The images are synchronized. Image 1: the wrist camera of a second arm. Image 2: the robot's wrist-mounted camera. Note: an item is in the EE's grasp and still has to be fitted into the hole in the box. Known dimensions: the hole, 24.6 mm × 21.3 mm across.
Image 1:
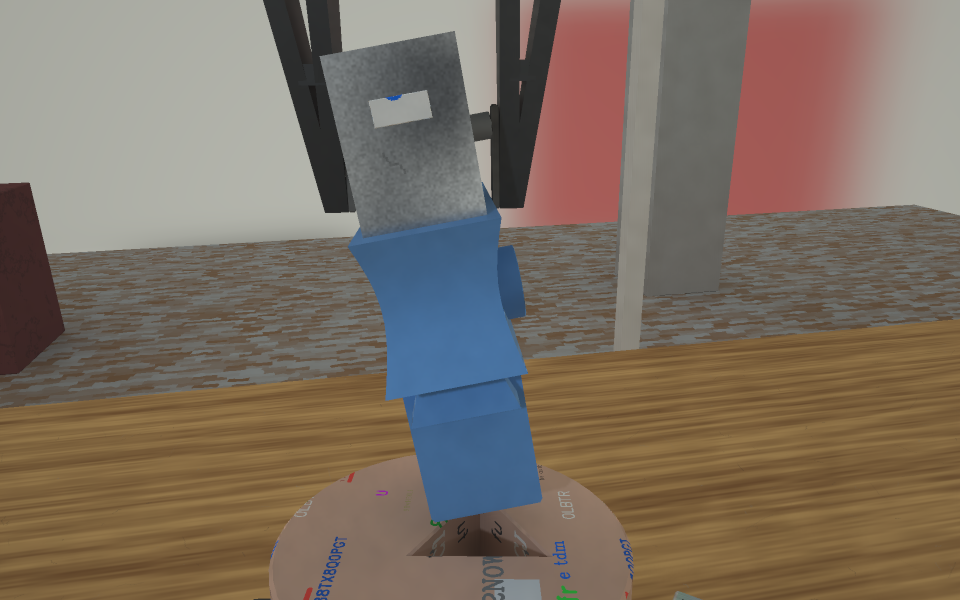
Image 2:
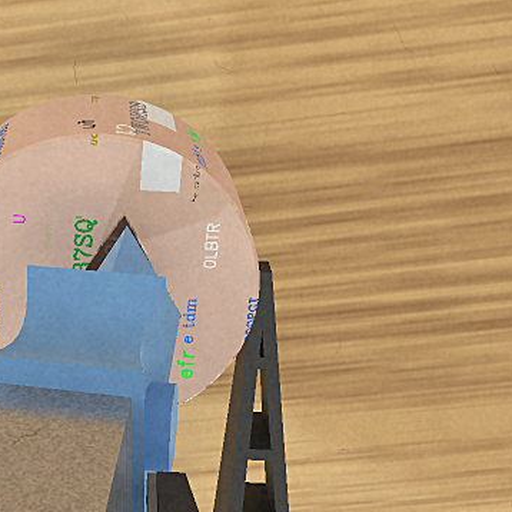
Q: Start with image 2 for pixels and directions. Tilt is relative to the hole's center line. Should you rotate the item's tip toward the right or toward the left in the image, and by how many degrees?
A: Toward the left, 10°
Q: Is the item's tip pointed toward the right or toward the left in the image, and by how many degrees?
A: Toward the right, 10°
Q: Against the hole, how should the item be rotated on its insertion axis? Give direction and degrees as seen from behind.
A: Clockwise 4°
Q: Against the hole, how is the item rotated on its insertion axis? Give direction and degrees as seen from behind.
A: Anticlockwise 4°
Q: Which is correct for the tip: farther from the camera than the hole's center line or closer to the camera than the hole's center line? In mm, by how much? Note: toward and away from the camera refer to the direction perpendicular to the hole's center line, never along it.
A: closer, 3.4 mm
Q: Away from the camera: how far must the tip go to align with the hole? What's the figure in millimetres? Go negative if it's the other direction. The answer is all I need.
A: 3.4
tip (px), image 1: (485, 494)
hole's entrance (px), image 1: (479, 530)
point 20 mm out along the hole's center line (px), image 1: (479, 435)
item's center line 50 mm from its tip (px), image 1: (434, 244)
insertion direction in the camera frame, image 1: [0.00, 0.96, 0.27]
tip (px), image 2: (127, 279)
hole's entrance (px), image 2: (119, 281)
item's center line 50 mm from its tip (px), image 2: (75, 458)
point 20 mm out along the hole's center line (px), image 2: (122, 337)
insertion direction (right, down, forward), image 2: [0.01, -0.30, 0.95]
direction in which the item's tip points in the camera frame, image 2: [0.19, -0.32, 0.93]
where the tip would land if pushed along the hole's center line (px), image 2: (126, 265)
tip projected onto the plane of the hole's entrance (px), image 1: (485, 519)
